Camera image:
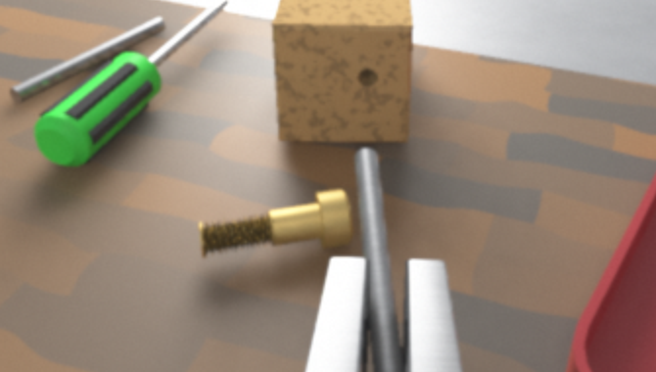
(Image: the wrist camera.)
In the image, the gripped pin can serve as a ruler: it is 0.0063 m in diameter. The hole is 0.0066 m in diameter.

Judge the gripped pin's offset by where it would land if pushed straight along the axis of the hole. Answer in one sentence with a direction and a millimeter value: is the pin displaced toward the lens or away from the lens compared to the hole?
It is displaced 1.2 mm away from the lens.
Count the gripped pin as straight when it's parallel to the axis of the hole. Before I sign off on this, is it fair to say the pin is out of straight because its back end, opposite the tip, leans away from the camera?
Yes
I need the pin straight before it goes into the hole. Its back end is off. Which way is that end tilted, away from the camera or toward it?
Away from the camera.
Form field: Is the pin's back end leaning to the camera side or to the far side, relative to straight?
The back end leans 8° to the far side.
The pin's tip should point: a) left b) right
b
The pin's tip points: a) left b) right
a
